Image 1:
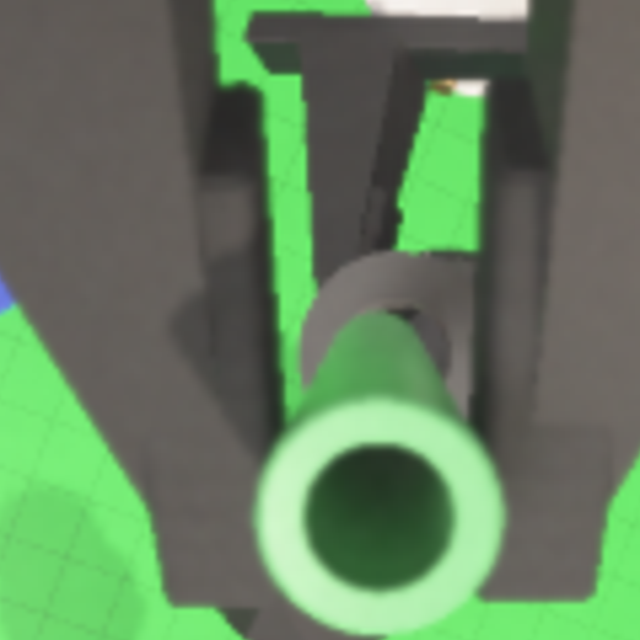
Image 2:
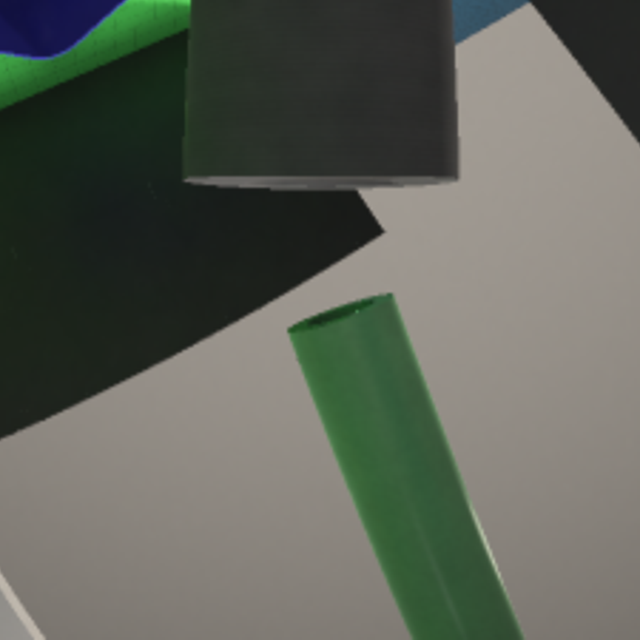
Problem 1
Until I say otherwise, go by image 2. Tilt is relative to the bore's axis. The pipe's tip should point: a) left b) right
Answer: b
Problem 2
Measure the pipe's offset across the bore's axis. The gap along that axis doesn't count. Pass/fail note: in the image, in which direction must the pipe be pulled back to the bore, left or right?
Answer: Left
